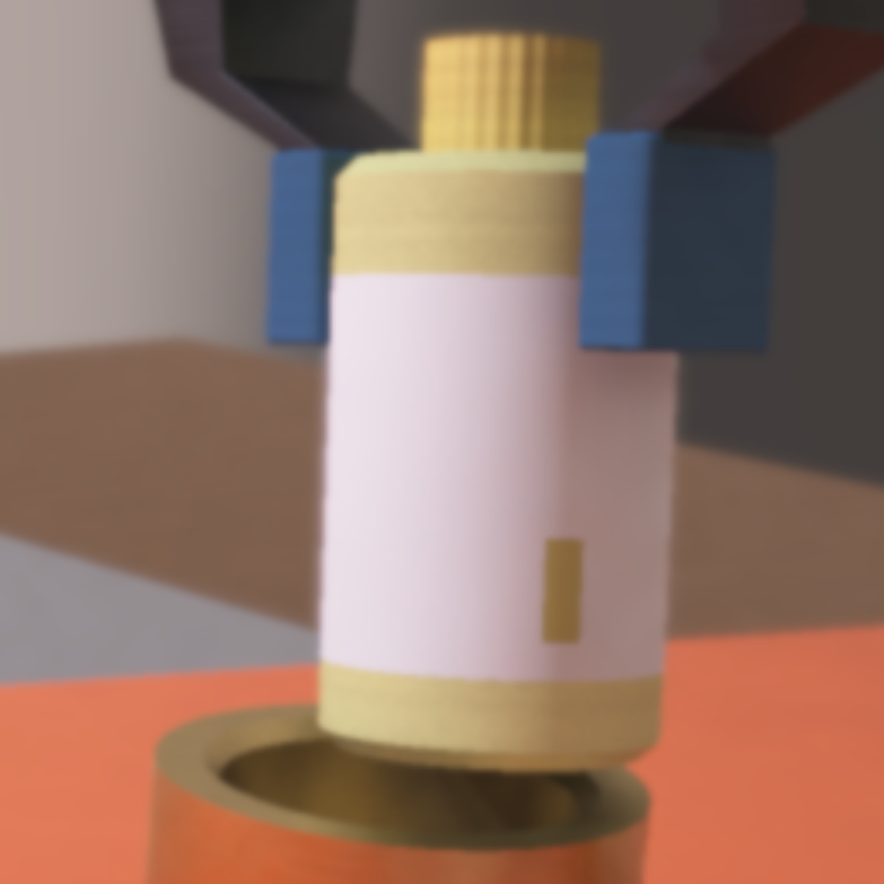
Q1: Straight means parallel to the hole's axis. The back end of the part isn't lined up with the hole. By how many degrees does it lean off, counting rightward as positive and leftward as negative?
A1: -3°
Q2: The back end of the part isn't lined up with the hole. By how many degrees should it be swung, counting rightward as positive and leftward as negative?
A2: +3°
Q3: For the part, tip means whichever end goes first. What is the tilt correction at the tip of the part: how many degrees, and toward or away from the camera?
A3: 9° away from the camera
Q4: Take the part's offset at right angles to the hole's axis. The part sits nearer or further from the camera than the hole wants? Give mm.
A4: Further, 2.5 mm.
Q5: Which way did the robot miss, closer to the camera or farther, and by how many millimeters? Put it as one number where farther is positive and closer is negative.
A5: +2.5 mm
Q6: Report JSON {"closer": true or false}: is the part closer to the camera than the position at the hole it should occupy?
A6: {"closer": false}
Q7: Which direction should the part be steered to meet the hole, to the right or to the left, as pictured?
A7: It should be steered to the left.
